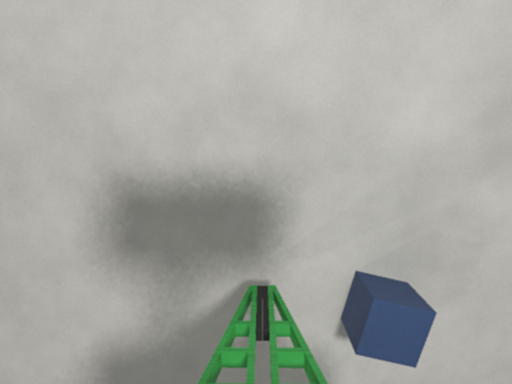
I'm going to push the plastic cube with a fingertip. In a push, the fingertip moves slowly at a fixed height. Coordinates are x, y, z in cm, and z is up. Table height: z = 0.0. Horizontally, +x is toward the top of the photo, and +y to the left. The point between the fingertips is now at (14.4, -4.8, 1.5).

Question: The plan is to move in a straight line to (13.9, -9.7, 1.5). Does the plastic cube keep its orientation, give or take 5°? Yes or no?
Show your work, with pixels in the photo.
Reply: The push goes from (262, 289) to (366, 300).
In the photo, it goes mostly right.
The center of mass is at (383, 315).
The push's line passes above the center of mass.
Pushing right, above the center of mass, turns it clockwise.
Answer: No

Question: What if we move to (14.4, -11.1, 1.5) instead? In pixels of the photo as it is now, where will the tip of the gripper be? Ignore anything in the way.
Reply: (398, 290)

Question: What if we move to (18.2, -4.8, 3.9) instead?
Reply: (263, 225)

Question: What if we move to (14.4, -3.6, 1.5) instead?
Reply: (234, 289)

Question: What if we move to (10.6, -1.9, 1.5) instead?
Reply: (200, 361)

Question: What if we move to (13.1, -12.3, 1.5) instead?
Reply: (423, 317)
